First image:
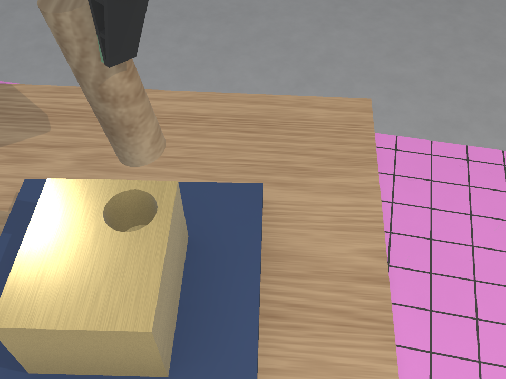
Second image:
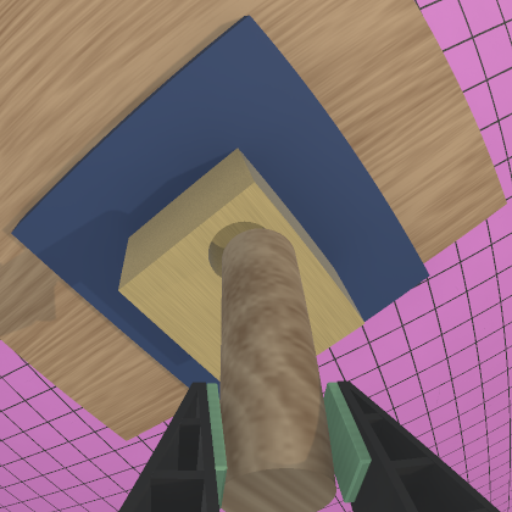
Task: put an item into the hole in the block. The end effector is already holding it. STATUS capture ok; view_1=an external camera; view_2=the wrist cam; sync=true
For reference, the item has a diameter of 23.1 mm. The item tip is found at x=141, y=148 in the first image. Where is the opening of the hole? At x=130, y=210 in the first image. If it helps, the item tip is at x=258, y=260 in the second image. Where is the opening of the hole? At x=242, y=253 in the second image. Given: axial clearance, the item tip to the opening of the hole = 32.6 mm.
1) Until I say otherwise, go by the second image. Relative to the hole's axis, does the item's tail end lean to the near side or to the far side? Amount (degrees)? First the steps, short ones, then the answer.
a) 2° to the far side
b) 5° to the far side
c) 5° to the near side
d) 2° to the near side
If it were straight, the item would be seen about 30° from end-on
It's seen about 35° from end-on
Its tail end leans 35 - 30 = 5° to the far side, so its tip points to the near side
=> b
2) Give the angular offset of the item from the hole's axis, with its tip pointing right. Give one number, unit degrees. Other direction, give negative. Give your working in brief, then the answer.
Tip at x=258, y=260
50 mm back along its center line: x=270, y=385
If it were straight, that would be at x=291, y=367
The difference has a component of 25.4 px left
At about 4.44 px/mm, that's 25.4 / 4.44 = 5.7 mm
Its tail end leans asin(5.7 / 50) = 7° that way, so its tip points right
=> 7
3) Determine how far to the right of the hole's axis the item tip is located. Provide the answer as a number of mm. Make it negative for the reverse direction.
4.6
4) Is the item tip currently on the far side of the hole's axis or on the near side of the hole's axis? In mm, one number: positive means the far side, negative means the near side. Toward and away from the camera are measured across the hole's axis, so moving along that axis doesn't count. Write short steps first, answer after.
The second image: tip at x=258, y=260, hole at x=242, y=253
The first image: tip at x=141, y=148, hole at x=130, y=210
Let g be the gap along the axis, d the offset away from the second image's camera, and s the offset to the right in the second image
s ≈ 4.6 mm
In the second image it looks 3.4 mm out along the axis: 0.47 g + 0.88 d - 0.02 s = 3.4
In the first image it looks 25.8 mm out along the axis: 0.65 g - 0.53 d - 0.55 s = 25.8
Solving: g = 32.6 mm, d = -13.5 mm
=> -13.5
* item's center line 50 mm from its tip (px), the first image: x=100, y=60
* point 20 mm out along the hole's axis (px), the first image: x=122, y=183
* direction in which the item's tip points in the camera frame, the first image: [0.15, 0.62, 0.77]
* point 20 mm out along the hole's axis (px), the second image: x=249, y=279
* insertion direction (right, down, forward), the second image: [0.03, -0.52, 0.86]
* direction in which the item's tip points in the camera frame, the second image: [0.11, -0.61, 0.79]
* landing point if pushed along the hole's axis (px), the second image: x=245, y=219
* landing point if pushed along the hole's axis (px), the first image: x=152, y=193
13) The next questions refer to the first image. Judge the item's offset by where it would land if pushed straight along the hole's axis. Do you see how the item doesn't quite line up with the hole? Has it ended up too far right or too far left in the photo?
It's ended up too far right.
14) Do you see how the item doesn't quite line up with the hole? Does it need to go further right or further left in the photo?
It needs to go further left.
